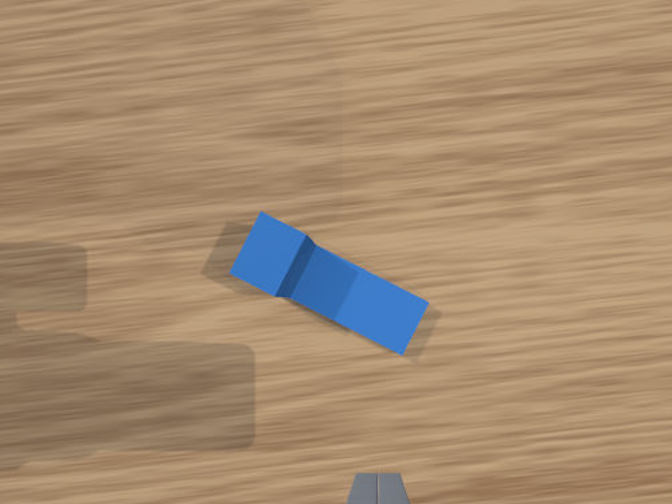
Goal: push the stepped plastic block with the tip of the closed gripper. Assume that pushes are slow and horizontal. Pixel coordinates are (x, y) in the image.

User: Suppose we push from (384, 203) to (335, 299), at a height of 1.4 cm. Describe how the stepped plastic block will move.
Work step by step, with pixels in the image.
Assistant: In the image, it goes mostly down.
The center of mass is at (316, 278).
The push's line passes right of the center of mass.
Pushing down, right of the center of mass, turns it clockwise.
Answer: It slides, and turns clockwise by about 35° (seen from above).
